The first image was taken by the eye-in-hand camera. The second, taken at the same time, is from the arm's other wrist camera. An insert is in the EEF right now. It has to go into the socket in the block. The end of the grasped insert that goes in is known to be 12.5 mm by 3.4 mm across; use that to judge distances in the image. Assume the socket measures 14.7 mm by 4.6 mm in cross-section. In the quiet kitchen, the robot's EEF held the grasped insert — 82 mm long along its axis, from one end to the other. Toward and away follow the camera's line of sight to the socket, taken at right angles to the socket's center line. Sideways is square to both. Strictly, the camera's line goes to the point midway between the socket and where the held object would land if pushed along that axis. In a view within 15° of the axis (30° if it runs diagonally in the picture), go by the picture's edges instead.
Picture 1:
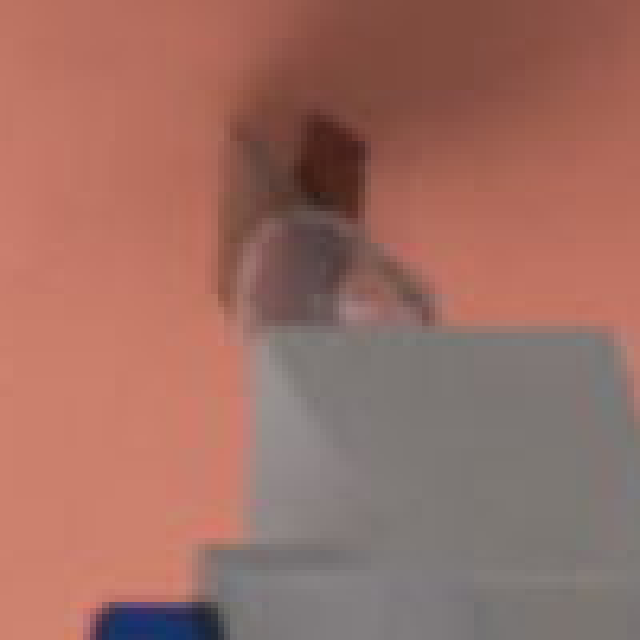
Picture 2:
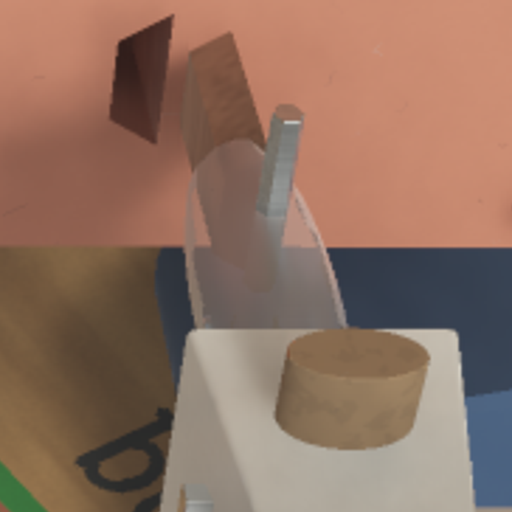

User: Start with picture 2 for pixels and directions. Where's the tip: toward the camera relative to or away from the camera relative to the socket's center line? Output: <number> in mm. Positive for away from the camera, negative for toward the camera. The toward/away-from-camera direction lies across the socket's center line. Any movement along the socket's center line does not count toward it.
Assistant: +2.0

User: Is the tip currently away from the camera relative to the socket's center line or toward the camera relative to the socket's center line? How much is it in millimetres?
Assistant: 2.0 mm away
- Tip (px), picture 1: (243, 200)
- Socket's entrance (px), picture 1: (328, 204)
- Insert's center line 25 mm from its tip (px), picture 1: (343, 373)
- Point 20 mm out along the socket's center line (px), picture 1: (415, 338)
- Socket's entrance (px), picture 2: (139, 81)
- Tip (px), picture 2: (202, 85)
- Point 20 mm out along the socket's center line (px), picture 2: (175, 234)
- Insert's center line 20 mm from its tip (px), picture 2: (246, 238)
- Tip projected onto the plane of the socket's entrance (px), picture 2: (202, 84)
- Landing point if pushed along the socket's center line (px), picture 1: (243, 199)

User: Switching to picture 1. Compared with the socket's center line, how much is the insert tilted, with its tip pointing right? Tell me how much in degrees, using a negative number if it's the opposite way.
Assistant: +0.2
